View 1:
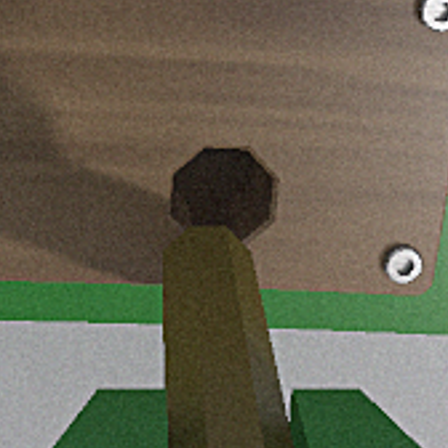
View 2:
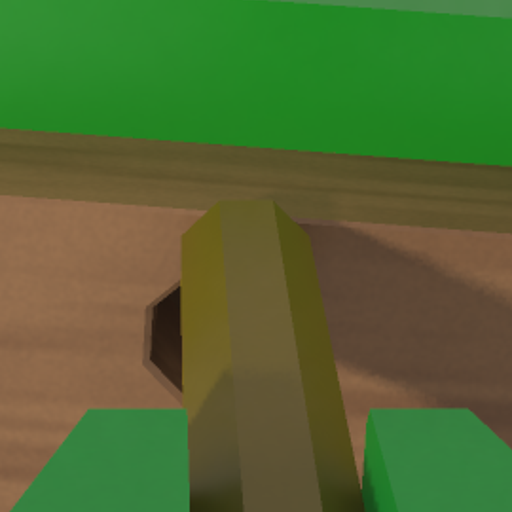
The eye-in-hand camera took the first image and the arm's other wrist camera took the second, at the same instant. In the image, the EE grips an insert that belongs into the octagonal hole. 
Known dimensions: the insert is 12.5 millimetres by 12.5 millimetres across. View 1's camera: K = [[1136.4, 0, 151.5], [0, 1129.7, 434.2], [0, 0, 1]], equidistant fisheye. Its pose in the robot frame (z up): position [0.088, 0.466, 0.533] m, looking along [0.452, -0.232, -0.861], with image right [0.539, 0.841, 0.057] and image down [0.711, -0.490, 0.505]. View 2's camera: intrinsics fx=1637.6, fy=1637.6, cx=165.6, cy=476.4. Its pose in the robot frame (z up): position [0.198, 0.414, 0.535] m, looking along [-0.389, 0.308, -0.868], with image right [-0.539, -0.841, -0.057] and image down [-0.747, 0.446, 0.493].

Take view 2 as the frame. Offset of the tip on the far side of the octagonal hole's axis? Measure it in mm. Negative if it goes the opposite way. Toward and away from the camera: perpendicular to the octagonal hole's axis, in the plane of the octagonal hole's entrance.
-10

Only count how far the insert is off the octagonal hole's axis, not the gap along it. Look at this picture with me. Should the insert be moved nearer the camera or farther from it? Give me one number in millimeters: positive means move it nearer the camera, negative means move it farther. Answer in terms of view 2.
-10 mm
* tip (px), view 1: [206, 268]
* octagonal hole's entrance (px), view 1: [222, 198]
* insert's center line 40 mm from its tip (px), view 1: [222, 401]
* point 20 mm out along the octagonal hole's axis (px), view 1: [240, 248]
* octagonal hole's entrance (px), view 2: [220, 342]
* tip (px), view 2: [244, 260]
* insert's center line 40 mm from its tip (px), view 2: [266, 461]
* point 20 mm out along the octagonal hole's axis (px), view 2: [214, 434]
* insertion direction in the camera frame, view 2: [0.06, -0.49, 0.87]
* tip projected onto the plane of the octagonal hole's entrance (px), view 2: [244, 252]
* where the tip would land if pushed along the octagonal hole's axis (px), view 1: [204, 262]

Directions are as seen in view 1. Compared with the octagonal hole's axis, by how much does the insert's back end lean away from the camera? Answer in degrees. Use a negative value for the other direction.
-1

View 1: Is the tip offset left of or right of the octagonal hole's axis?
left

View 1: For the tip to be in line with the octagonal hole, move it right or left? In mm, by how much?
right, 5 mm
